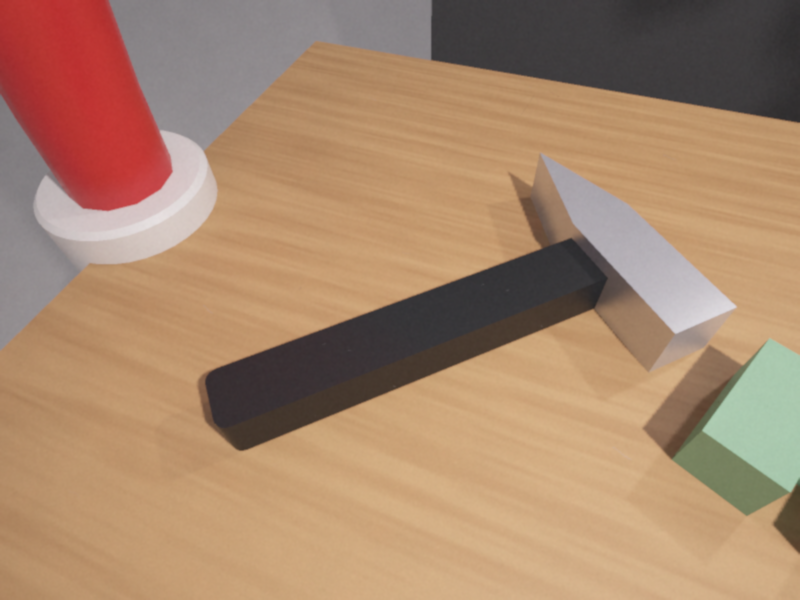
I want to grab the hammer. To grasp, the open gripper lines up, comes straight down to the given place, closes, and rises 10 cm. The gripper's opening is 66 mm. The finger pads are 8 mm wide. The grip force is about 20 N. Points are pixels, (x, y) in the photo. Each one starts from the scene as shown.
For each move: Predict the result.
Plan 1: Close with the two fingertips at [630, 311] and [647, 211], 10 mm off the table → A finger hits the hammer on the way in.
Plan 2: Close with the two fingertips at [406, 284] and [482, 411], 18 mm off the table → It swings in the fingers, since they grip too far from its center of mass.
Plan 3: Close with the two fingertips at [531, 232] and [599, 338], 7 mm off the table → It's held firmly, and lifts cleanly.
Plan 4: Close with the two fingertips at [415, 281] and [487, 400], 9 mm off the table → It swings in the fingers, since they grip too far from its center of mass.
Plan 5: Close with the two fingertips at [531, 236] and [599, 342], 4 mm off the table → It's held firmly, and lifts cleanly.
